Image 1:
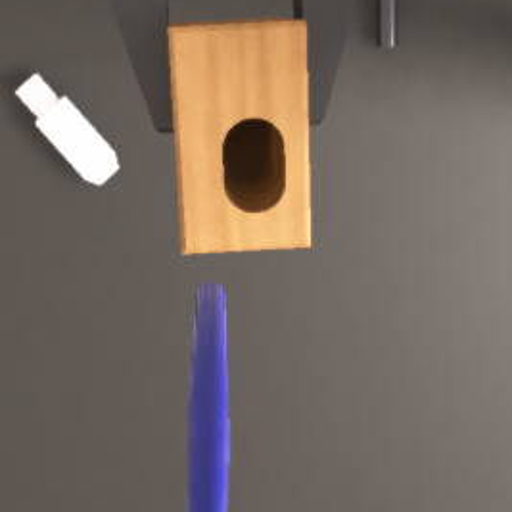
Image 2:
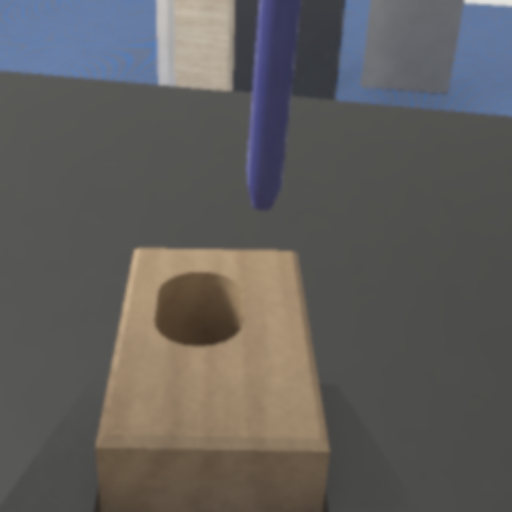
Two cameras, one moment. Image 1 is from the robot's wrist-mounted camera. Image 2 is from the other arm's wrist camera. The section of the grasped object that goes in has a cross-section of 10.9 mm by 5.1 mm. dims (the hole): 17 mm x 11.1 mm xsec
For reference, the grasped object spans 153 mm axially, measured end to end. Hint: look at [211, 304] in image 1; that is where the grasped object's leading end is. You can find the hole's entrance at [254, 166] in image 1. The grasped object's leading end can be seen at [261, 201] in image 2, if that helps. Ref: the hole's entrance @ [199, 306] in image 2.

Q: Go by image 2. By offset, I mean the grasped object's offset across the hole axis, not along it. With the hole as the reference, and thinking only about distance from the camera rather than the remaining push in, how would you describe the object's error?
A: Further from the camera than the target

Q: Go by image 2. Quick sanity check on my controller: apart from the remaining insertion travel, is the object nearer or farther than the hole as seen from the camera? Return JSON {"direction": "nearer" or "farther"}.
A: {"direction": "farther"}

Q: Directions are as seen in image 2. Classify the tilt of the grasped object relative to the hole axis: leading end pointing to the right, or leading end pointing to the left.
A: Left

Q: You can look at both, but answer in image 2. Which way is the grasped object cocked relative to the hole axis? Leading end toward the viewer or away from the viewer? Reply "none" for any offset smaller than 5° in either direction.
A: none
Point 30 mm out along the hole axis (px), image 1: [268, 197]
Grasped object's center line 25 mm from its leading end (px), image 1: [210, 349]
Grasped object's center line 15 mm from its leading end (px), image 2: [270, 107]
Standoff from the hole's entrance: 3.2 mm
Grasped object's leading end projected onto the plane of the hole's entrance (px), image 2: [260, 219]
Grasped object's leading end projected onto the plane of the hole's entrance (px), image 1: [211, 299]
